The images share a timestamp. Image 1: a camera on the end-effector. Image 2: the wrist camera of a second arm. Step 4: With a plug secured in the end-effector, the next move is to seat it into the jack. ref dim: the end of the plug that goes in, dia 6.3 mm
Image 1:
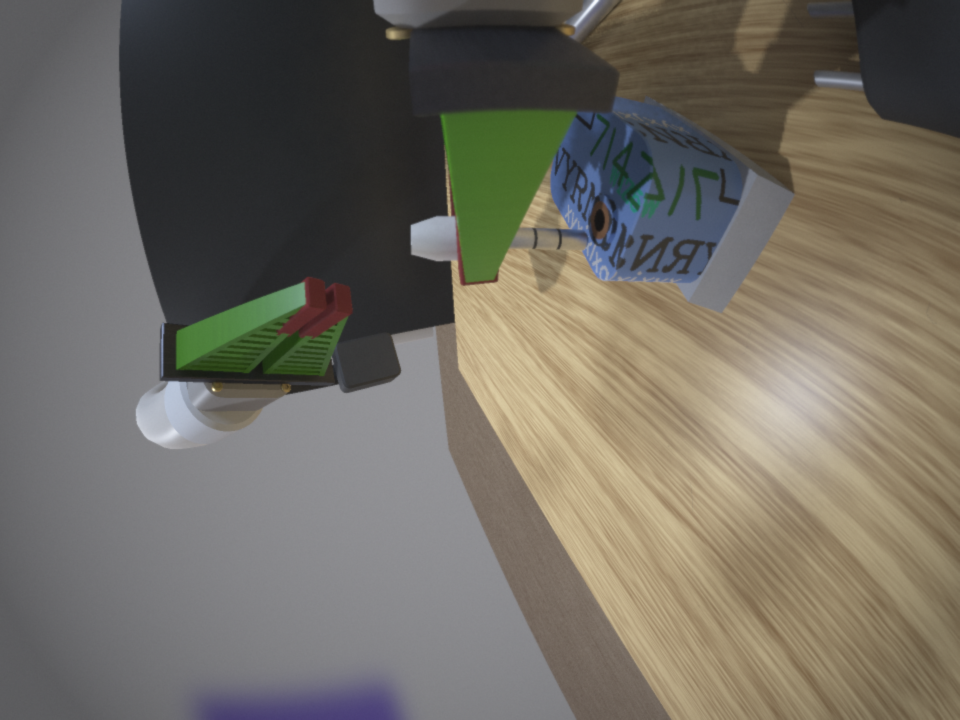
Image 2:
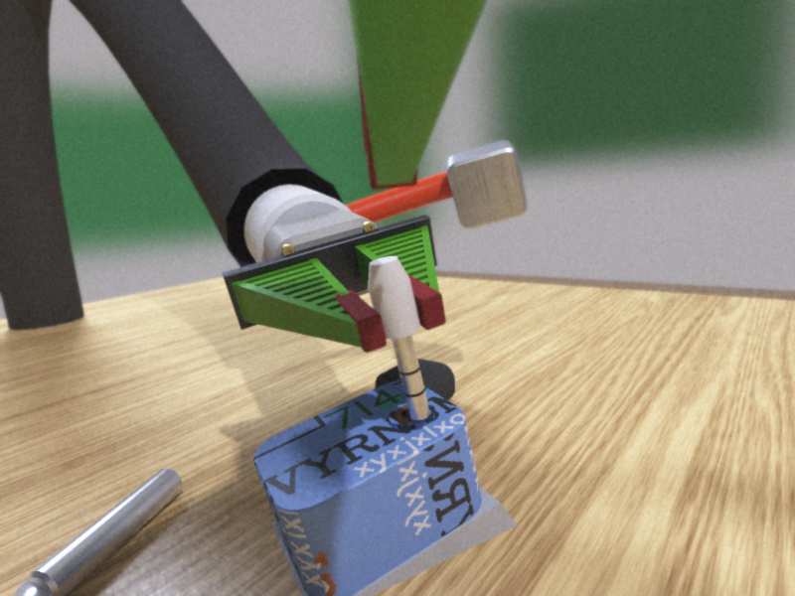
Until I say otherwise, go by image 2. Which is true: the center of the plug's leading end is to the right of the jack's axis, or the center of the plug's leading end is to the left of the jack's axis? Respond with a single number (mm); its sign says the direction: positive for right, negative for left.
+2.5
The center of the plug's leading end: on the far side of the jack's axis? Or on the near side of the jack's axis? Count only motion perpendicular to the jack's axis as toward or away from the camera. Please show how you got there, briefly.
Image 2: tip at (420,417), jack at (411,412)
Image 1: tip at (585,240), jack at (599,220)
Let g be the gap along the axis, d the offset away from image 2's camera, and s the offset to the right in image 2
s ≈ 2.5 mm
In image 2 it looks -2.1 mm out along the axis: 0.87 g + 0.5 d = -2.1
In image 1 it looks 4.1 mm out along the axis: 0.89 g - 0.38 d - 0.26 s = 4.1
Solving: g = 2.0 mm, d = -7.7 mm
So: Near side
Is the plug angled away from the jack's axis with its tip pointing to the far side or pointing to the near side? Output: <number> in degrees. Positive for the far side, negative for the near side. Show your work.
If it were straight, the plug would be seen about 59° from end-on
It's seen about 59° from end-on
Its back end leans 59 - 59 = 0°
So: 0
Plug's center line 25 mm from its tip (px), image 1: (506,238)
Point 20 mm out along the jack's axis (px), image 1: (535,216)
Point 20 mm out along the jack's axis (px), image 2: (398,358)
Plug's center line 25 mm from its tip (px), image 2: (403,345)
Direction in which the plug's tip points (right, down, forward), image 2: [0.22, 0.93, 0.29]
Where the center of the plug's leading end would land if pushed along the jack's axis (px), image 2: (422,422)
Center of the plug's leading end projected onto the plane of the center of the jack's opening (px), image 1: (591,240)
